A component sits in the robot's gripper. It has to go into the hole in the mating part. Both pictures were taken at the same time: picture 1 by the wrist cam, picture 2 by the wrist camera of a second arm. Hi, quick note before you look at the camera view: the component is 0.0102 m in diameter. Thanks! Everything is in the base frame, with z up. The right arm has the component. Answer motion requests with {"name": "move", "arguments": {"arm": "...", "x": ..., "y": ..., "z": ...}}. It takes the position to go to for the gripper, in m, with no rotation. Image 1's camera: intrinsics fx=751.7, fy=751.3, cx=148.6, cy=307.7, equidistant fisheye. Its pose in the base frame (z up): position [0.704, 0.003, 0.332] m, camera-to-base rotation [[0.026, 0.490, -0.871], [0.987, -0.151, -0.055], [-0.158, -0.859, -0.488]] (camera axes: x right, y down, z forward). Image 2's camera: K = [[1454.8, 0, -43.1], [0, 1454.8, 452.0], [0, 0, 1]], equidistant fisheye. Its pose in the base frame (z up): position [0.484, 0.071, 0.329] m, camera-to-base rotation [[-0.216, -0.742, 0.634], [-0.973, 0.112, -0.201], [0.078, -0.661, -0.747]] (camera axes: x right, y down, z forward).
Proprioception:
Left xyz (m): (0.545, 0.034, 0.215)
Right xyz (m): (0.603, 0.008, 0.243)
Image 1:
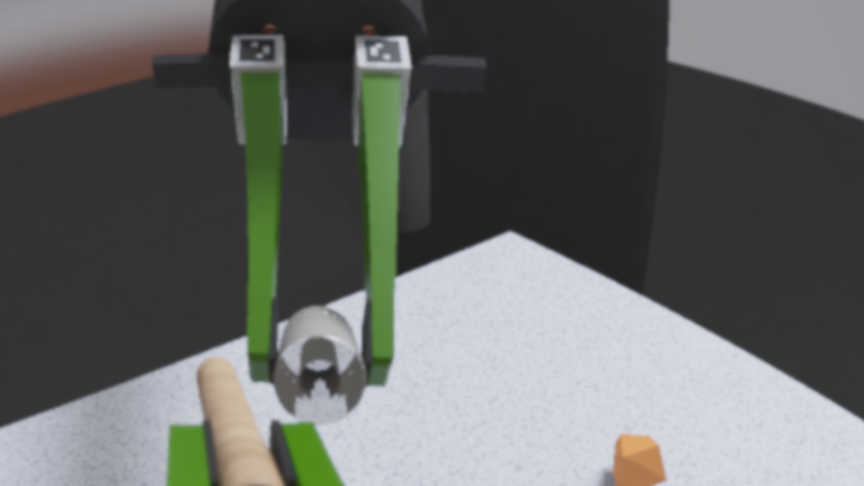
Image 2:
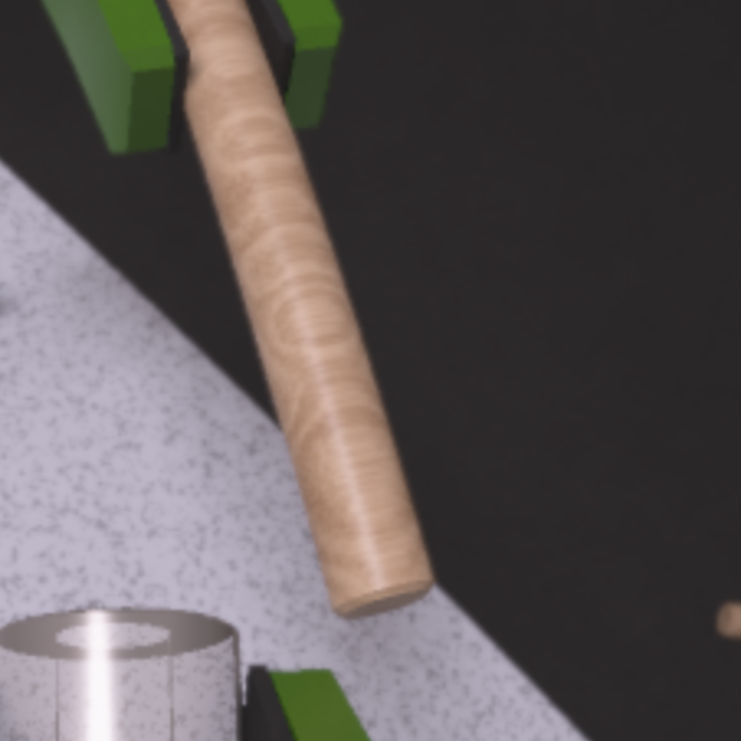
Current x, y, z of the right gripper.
(0.603, 0.008, 0.243)

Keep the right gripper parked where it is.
{"name": "move", "arguments": {"arm": "right", "x": 0.603, "y": 0.008, "z": 0.243}}

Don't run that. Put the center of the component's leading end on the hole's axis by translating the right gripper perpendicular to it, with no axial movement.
{"name": "move", "arguments": {"arm": "right", "x": 0.609, "y": 0.033, "z": 0.240}}
